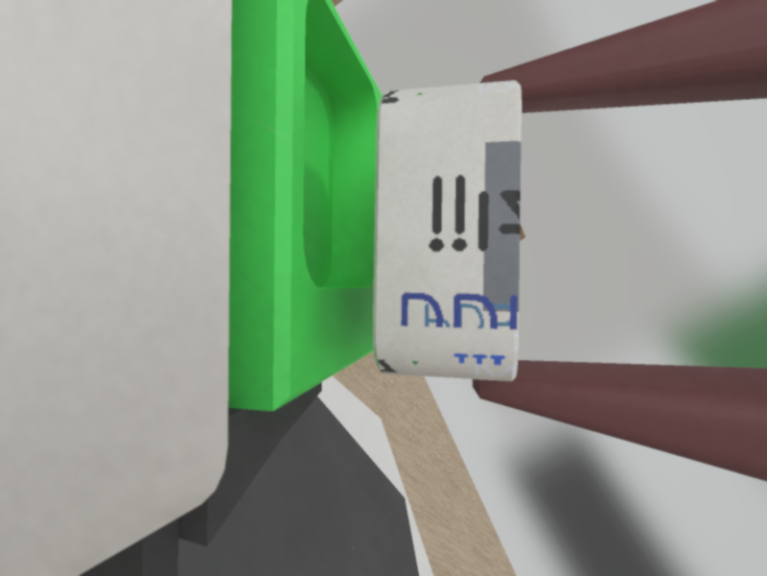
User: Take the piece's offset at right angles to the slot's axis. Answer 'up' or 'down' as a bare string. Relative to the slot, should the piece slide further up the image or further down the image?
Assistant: up
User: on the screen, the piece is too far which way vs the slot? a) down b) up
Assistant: a
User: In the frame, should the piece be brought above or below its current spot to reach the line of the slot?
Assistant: Above
